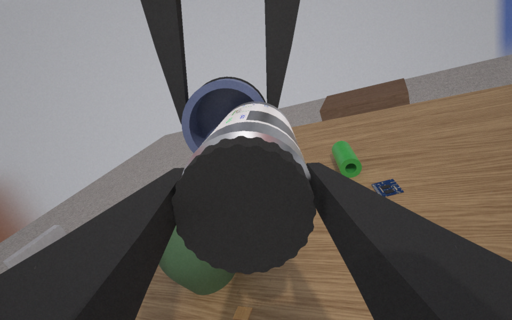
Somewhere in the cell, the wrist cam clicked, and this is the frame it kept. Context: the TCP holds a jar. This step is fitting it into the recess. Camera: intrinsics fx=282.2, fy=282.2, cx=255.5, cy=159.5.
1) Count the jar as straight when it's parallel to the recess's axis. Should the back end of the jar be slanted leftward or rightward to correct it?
It should be slanted rightward.
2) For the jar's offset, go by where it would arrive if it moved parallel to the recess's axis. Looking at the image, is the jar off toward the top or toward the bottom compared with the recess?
It's off toward the bottom of the image.
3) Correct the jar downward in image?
No
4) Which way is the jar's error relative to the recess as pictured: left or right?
Right
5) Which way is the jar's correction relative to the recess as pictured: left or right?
Left
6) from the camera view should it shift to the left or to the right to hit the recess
to the left
